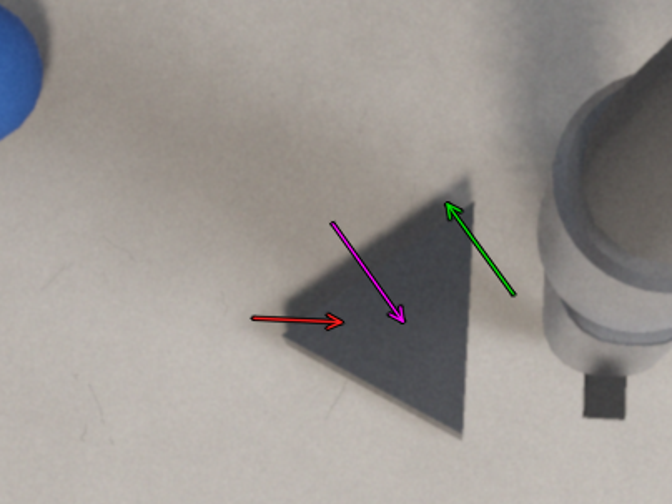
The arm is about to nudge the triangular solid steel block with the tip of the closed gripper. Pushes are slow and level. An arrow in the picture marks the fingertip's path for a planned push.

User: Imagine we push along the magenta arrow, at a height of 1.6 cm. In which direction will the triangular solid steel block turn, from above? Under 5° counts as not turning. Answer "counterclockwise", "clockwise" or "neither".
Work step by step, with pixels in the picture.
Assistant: The push goes from (332, 223) to (402, 321).
In the picture, it goes mostly down.
The center of mass is at (406, 327).
The push's line passes through the center of mass.
Pushing down, through the center of mass, slides it with almost no turn.
Answer: neither
